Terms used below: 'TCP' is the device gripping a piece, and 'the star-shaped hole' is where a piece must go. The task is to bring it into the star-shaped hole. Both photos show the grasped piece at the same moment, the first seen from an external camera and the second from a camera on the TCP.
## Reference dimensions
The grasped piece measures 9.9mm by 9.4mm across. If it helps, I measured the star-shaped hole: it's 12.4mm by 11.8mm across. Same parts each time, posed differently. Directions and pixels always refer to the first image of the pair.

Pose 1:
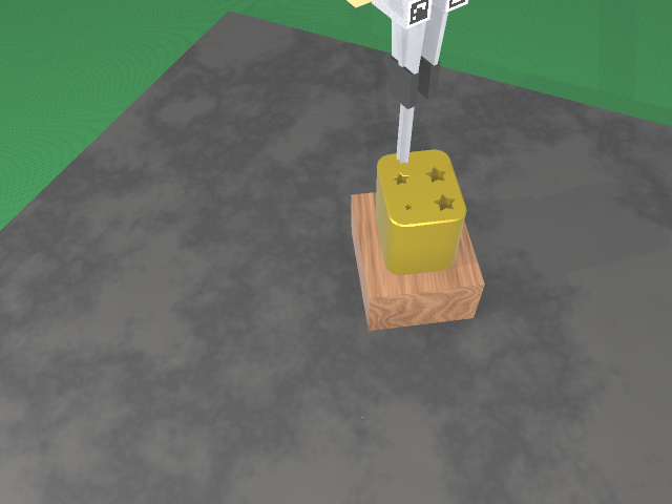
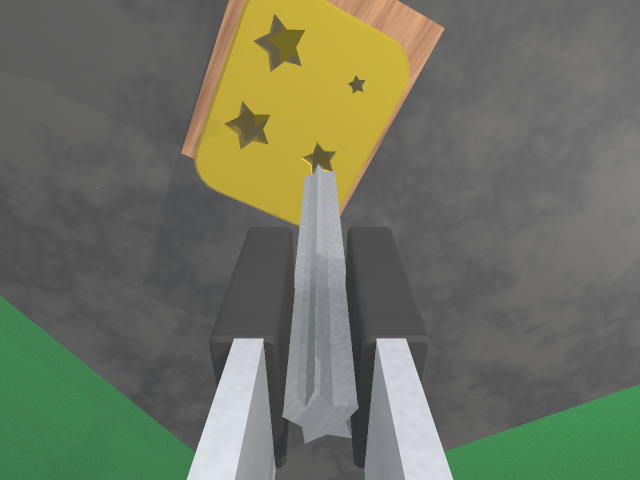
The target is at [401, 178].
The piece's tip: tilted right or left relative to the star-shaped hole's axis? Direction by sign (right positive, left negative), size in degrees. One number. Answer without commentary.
0
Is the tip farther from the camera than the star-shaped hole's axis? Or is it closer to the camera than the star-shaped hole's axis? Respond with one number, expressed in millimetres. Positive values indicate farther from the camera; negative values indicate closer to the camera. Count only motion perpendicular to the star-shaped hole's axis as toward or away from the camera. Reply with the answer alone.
-0.6
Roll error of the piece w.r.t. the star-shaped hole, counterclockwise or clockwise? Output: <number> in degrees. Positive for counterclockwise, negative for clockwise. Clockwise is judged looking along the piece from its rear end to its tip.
0

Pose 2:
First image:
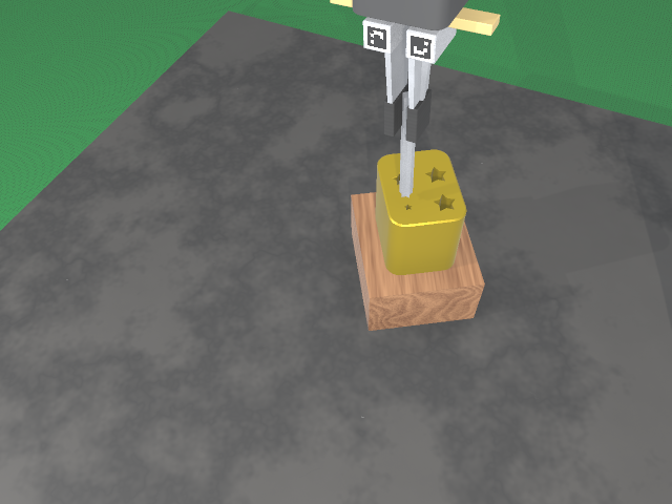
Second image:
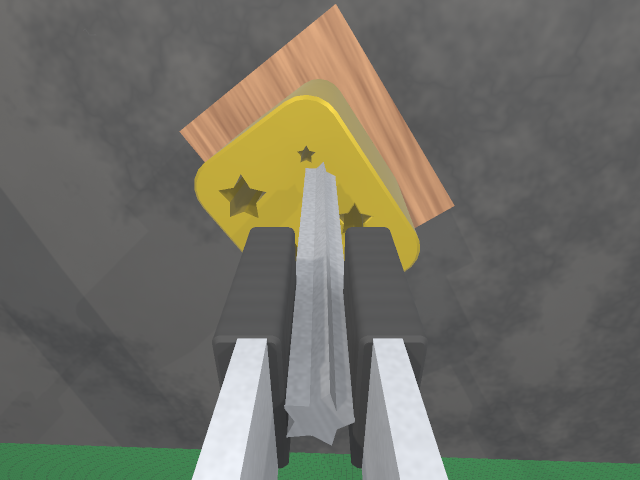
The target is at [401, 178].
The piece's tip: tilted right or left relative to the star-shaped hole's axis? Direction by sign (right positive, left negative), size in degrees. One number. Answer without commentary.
3
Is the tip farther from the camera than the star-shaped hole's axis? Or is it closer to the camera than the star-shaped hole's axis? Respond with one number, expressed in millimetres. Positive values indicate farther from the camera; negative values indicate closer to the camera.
-21.9
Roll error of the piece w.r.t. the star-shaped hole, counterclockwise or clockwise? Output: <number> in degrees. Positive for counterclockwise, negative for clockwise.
-15

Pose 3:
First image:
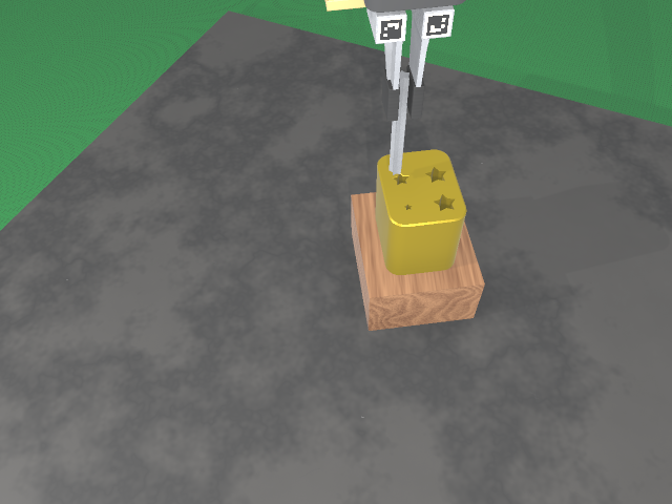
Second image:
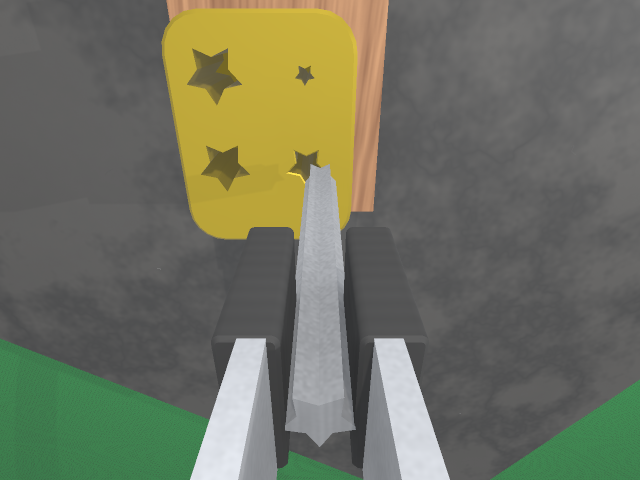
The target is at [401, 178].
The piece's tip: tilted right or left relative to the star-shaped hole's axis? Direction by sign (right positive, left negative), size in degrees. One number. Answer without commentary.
0
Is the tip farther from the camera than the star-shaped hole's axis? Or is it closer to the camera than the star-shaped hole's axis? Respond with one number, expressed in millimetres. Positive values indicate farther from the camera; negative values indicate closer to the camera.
-1.1
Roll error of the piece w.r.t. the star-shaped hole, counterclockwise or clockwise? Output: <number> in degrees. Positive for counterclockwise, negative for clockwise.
1

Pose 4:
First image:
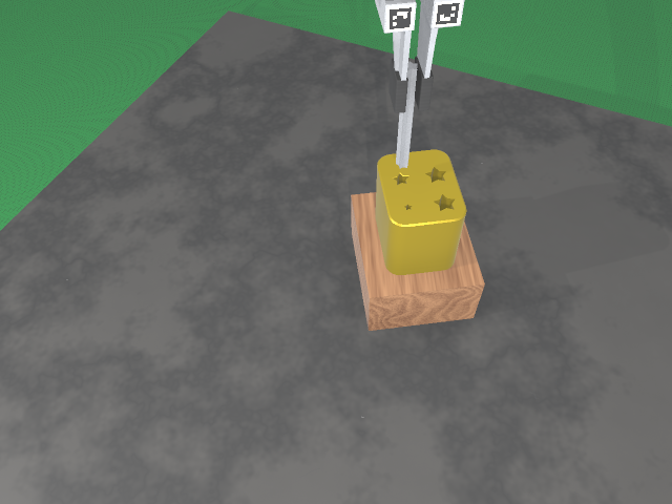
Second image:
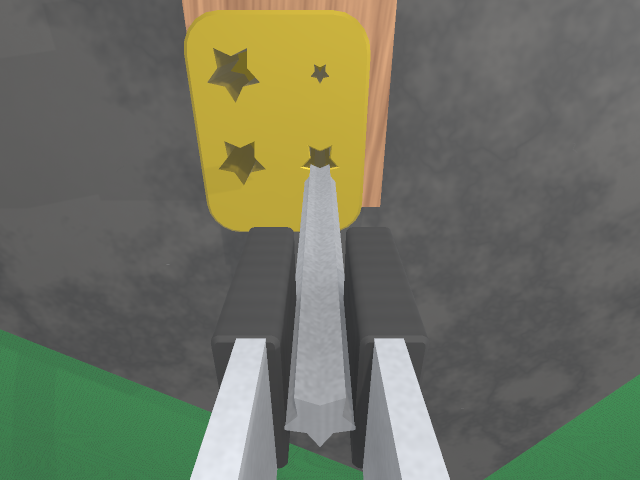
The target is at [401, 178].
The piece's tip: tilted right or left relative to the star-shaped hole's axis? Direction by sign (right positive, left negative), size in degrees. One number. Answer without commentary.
0
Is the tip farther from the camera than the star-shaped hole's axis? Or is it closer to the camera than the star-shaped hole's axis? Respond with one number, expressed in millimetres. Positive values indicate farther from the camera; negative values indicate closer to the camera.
0.0
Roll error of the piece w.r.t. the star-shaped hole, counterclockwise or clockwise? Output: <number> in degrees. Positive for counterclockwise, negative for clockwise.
0
